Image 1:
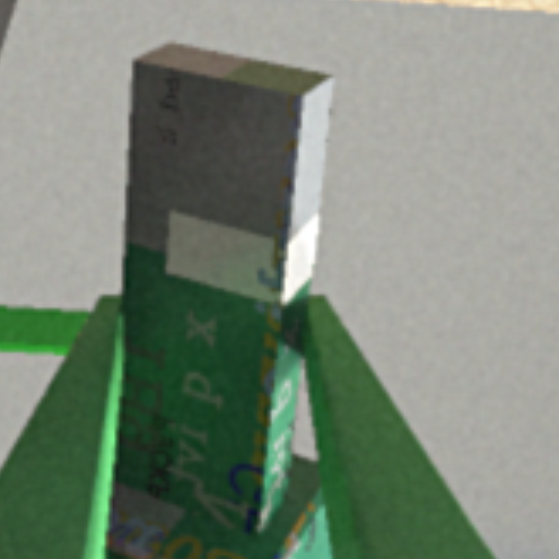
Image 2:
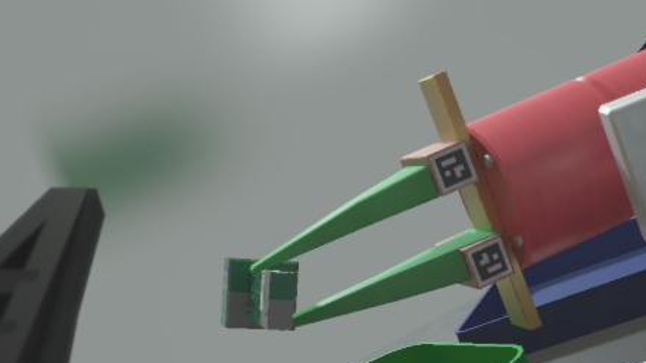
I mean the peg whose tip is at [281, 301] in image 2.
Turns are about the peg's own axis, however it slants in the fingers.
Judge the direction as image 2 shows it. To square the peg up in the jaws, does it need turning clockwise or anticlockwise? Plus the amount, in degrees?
Anticlockwise, 27°
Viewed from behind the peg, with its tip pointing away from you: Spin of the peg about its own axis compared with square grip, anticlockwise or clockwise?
Anticlockwise
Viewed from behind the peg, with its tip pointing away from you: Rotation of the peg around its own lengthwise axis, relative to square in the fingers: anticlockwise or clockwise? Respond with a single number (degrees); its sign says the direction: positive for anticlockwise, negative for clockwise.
27
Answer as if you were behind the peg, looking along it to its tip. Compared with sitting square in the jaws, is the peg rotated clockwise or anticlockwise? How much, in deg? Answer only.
Anticlockwise, 27°
